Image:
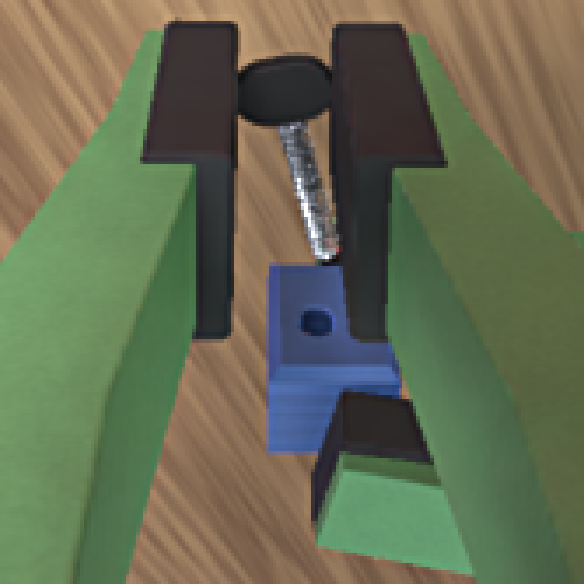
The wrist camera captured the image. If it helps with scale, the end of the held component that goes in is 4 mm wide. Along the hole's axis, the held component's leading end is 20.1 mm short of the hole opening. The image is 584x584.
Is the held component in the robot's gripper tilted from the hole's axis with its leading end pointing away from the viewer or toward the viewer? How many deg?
5° toward

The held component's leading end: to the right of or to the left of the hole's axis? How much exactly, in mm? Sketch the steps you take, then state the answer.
Leading end at (325, 248), hole at (316, 320)
Gap along the axis ≈ 20.1 mm
Pushed straight in, it lands at (319, 347)
Its miss has a component of 4.8 px to the right
Scale that way ≈ 6.99 px/mm
Offset = 4.8 / 6.99 = 0.7 mm
Answer: 0.7 mm right

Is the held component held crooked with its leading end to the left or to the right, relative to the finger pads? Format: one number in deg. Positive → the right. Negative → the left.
+14

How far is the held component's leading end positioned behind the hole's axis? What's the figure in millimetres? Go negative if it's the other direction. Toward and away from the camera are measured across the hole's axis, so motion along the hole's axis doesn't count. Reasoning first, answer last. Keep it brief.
Leading end at (325, 248), hole at (316, 320)
Gap along the axis ≈ 20.1 mm
Pushed straight in, it lands at (319, 347)
Its miss has a component of 26.6 px toward the viewer
Scale that way ≈ 5.71 px/mm
Offset = 26.6 / 5.71 = 4.7 mm
Answer: -4.7

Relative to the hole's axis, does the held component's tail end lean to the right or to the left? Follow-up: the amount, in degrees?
14° left

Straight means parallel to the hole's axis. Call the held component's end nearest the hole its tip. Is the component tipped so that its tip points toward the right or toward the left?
Its tip points toward the right.

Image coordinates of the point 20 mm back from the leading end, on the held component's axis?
(293, 130)

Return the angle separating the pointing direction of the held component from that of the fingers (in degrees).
76

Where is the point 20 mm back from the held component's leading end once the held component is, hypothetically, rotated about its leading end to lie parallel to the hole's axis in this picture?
(331, 138)

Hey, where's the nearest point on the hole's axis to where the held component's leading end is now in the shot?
(321, 222)
